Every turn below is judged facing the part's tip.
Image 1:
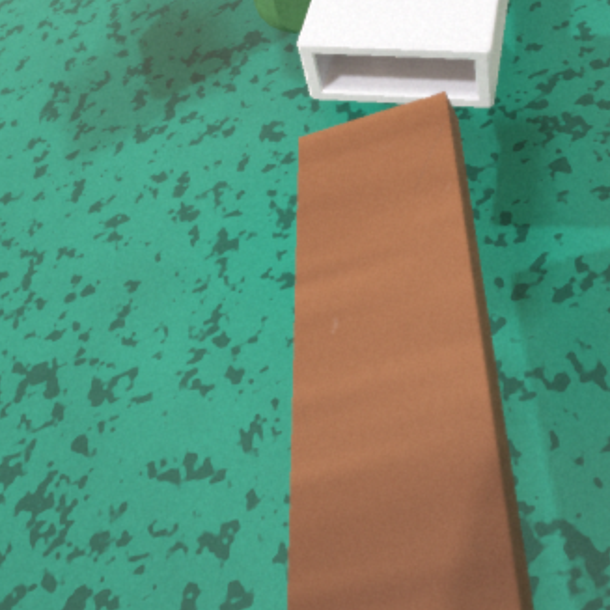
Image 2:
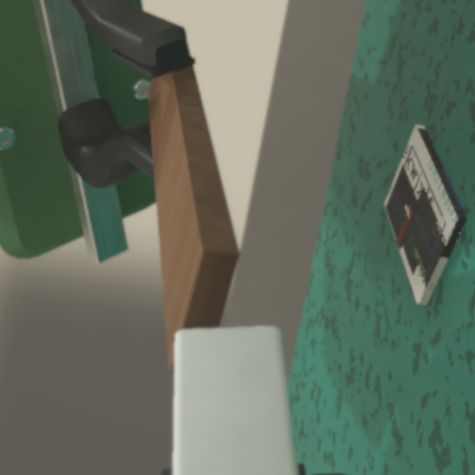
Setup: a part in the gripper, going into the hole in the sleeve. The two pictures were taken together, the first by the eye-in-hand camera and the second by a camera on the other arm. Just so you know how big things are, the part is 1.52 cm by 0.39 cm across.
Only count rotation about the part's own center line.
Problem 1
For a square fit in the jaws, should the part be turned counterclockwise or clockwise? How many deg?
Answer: 21° counterclockwise
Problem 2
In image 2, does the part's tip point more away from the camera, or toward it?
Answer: toward
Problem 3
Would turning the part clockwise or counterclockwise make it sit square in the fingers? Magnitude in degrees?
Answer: 21° counterclockwise
